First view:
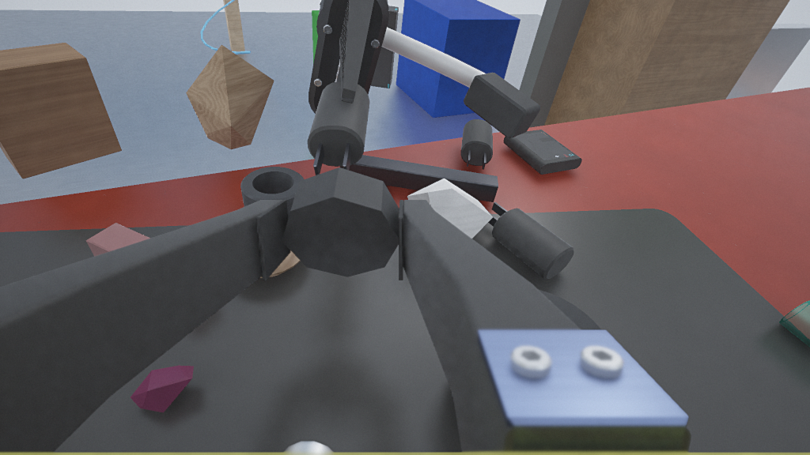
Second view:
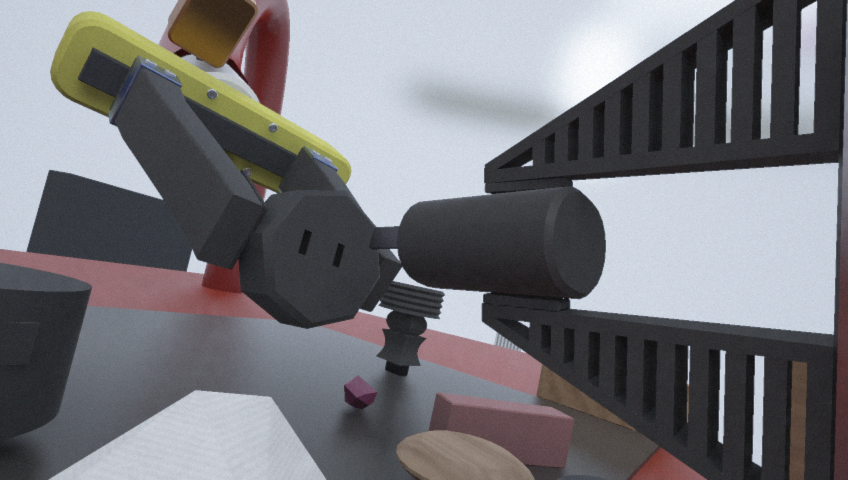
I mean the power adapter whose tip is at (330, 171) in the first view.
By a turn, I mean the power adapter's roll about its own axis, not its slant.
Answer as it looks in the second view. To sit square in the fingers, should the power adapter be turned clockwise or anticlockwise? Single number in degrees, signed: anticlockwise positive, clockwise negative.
19.2
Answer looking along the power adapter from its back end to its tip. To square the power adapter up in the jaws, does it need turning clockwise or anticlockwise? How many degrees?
19.2° anticlockwise
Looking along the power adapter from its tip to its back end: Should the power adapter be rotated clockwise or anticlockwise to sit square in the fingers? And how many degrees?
19.2° clockwise
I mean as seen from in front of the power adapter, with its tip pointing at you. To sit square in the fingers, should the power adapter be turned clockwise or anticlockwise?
Clockwise
